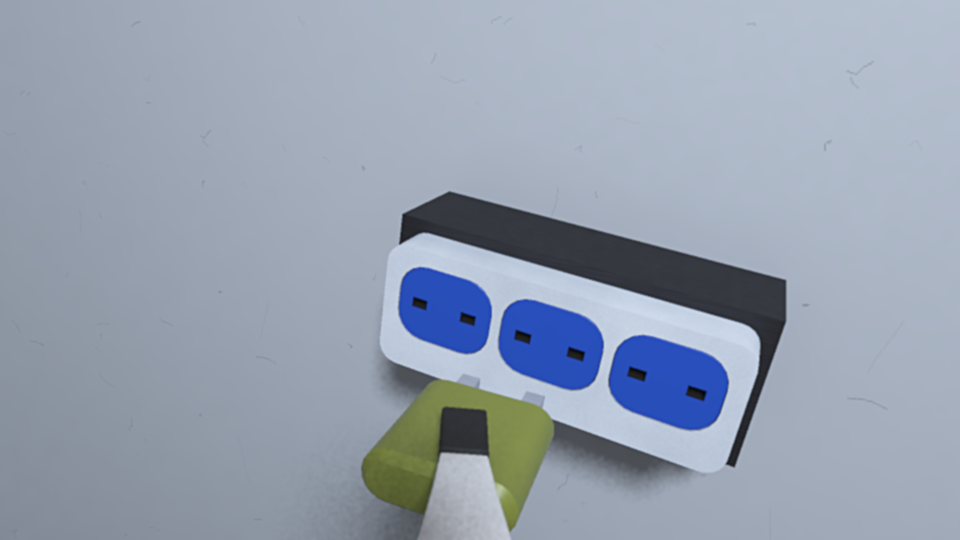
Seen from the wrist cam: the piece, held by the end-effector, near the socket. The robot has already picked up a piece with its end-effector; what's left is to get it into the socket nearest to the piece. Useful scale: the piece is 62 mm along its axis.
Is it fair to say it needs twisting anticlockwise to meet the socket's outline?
No
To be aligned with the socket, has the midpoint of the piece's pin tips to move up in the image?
no
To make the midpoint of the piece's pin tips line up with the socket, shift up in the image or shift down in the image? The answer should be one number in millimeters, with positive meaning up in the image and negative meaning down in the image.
-5
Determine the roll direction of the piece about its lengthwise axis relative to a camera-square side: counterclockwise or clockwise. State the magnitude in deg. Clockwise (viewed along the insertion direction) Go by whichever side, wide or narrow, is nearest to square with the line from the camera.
counterclockwise, 21°
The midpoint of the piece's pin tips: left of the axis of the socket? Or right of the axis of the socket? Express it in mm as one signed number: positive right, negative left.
-1
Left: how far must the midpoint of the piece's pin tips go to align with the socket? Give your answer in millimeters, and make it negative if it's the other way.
-1
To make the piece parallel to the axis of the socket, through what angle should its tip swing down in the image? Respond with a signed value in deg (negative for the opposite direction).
-2
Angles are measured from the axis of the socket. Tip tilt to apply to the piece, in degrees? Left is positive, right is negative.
-5°
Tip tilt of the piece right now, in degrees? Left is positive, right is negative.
+5°
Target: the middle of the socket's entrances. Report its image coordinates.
(548, 345)
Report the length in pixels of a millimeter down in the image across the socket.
2.3
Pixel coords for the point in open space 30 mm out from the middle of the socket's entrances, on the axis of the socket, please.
(523, 379)
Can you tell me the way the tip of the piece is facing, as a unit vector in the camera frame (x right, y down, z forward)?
[0.31, -0.27, 0.91]
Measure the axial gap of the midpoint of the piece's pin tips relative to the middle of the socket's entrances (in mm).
47 mm
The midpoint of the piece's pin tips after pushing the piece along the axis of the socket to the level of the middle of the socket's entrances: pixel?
(546, 334)
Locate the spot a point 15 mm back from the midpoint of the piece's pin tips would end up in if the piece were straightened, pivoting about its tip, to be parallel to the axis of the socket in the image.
(485, 411)
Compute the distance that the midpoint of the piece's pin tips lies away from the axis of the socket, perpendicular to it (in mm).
5 mm
